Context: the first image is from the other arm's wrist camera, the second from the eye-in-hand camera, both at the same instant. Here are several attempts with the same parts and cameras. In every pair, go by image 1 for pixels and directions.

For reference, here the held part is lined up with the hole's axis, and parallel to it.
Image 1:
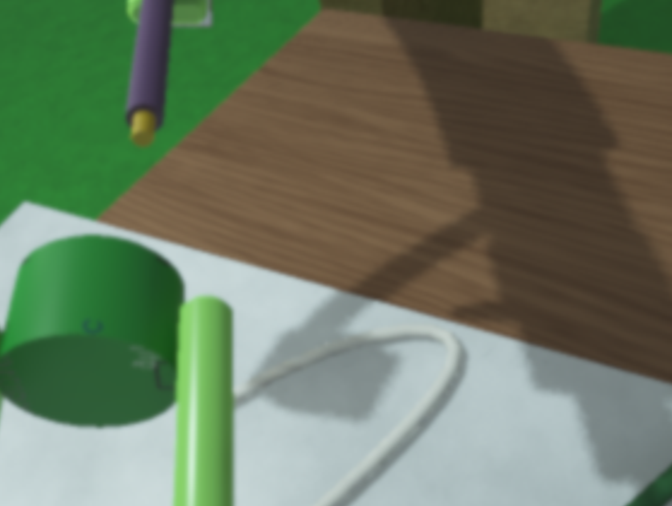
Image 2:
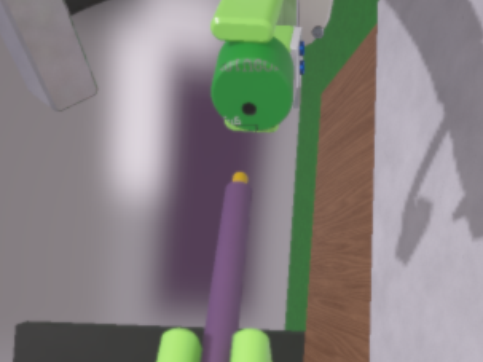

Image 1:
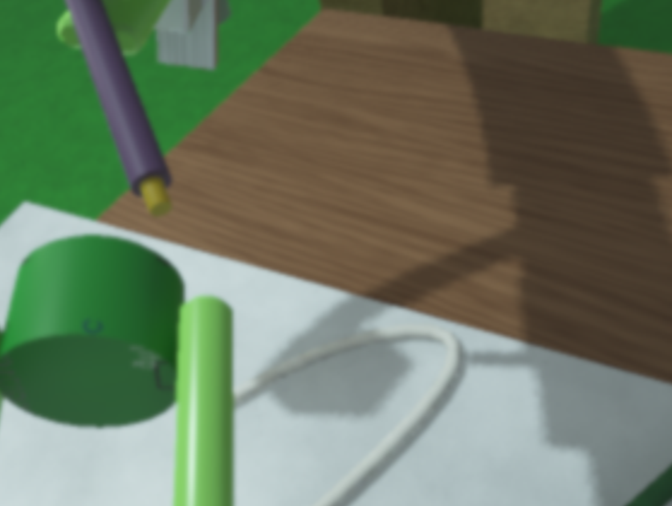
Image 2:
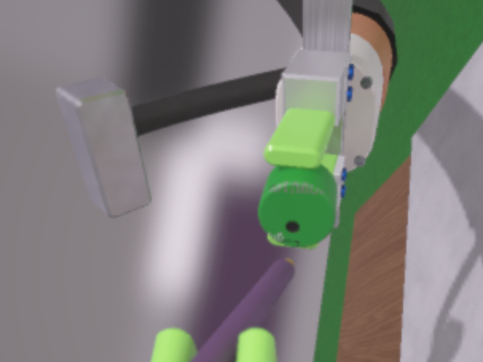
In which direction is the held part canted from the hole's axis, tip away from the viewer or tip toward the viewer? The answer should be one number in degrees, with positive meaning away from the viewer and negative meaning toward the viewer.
5
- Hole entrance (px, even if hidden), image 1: (126, 279)
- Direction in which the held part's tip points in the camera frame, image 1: [0.33, 0.77, -0.54]

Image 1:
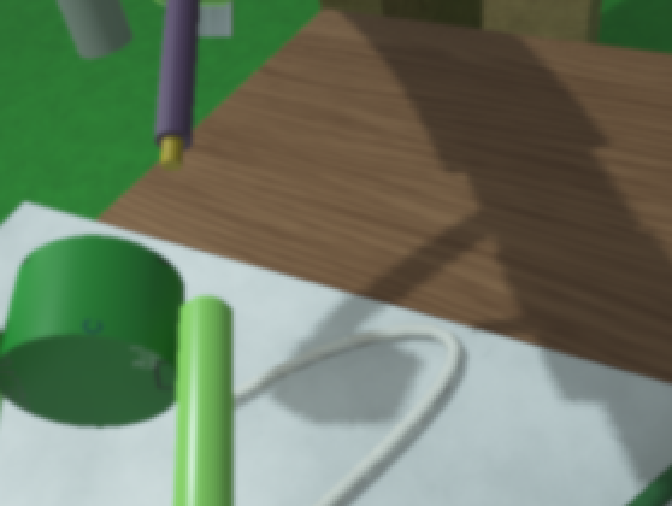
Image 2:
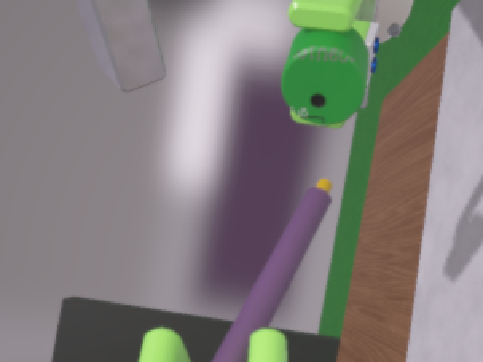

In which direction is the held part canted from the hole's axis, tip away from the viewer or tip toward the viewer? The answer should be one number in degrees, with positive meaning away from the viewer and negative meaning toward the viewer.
14
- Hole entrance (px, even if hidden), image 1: (126, 279)
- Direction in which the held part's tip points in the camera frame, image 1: [-0.03, 0.87, -0.49]
